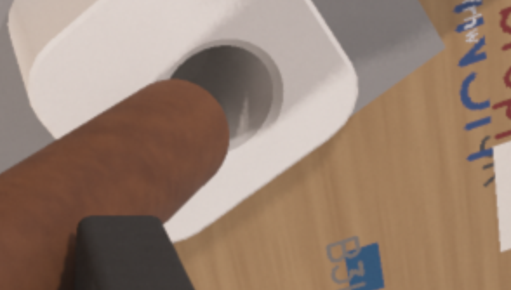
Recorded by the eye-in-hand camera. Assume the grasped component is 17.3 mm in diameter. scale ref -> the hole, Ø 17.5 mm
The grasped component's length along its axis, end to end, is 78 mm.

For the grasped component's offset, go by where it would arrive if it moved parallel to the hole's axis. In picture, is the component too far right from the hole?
No

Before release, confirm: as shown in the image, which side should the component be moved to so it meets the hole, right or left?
Right

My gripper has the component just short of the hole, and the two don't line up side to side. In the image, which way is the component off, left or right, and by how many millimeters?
Left, 9 mm

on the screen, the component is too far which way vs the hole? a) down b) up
a

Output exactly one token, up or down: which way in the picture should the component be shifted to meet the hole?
up

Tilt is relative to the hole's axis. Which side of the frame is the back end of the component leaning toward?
Left

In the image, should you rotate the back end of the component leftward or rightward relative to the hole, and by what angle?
Rightward, 32°
